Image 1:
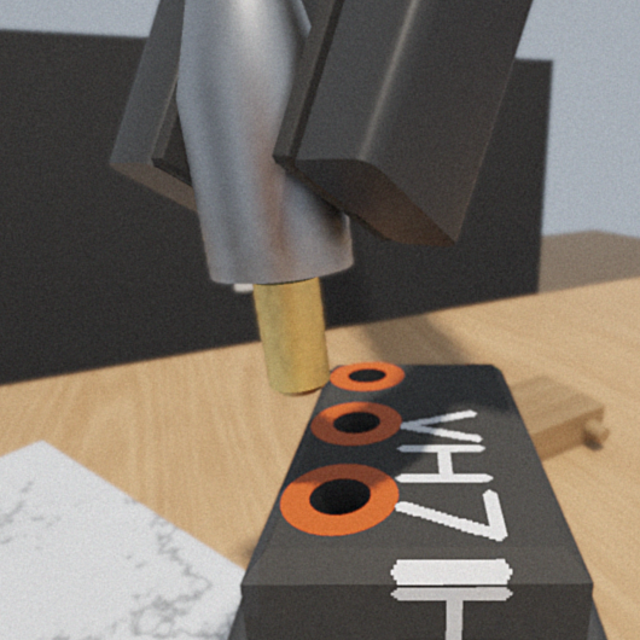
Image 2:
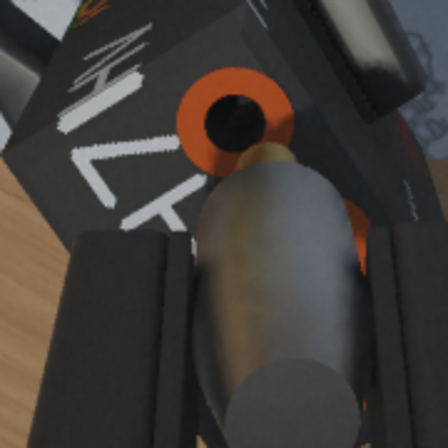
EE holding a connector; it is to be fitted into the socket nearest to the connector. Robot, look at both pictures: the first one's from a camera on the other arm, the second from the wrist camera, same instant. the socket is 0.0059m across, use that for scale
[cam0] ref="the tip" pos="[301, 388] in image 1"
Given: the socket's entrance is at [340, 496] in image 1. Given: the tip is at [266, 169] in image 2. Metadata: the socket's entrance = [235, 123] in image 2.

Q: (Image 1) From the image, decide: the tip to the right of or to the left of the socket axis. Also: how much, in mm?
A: left, 2.9 mm

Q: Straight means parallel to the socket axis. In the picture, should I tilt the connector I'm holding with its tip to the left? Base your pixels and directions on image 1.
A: Yes

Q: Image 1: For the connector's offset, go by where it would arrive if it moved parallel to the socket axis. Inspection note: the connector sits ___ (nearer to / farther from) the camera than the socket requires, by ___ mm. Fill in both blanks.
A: Farther from, 1.4 mm

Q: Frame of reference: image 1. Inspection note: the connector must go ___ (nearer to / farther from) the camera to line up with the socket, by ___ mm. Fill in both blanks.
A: Nearer to, 1.4 mm
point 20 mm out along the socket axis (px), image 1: [328, 292]
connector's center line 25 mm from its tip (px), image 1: [257, 85]
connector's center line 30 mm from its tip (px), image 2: [291, 407]
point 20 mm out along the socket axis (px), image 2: [227, 239]
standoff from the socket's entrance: 11.0 mm
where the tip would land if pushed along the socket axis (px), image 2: [266, 113]
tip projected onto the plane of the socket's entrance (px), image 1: [309, 491]
